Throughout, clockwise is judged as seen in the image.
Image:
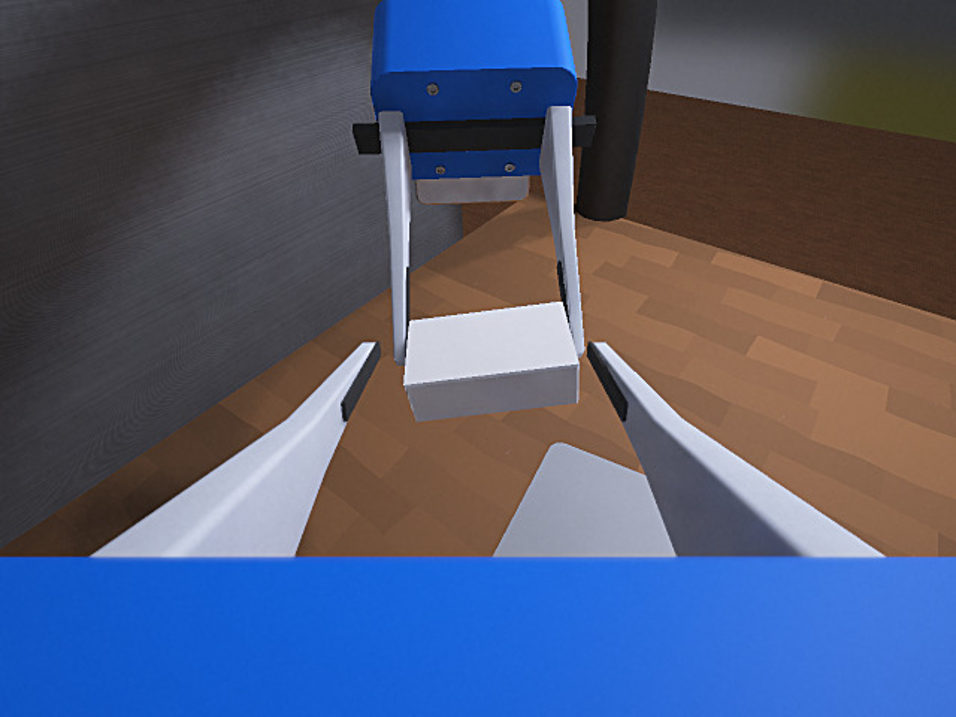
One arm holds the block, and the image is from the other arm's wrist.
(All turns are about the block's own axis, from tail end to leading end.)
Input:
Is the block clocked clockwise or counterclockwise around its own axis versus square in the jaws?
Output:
Counterclockwise
